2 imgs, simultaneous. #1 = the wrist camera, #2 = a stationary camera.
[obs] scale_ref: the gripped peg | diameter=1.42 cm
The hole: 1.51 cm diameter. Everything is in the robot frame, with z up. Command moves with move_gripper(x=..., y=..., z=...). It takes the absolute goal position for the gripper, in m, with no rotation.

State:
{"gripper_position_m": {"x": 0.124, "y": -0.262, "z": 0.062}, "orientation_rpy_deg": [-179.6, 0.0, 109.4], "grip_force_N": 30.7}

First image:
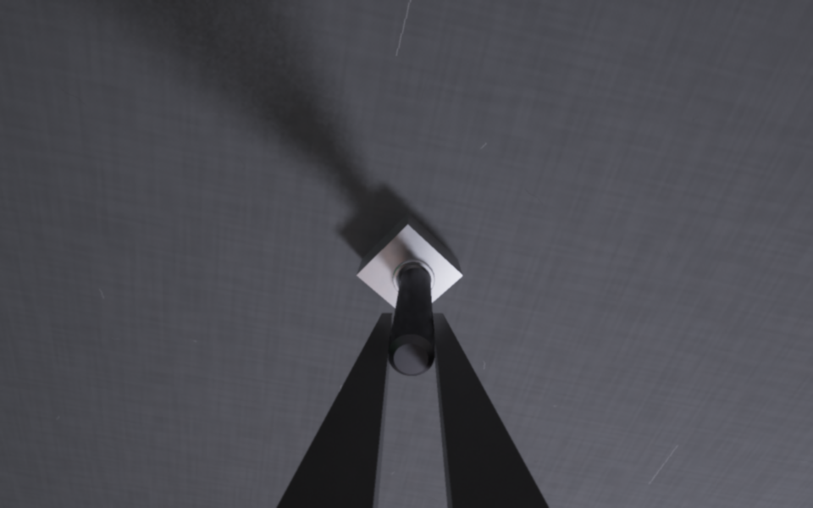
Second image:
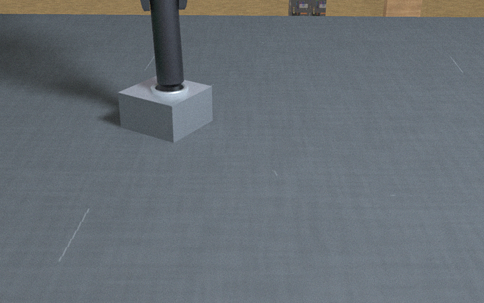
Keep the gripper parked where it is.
move_gripper(x=0.124, y=-0.262, z=0.062)
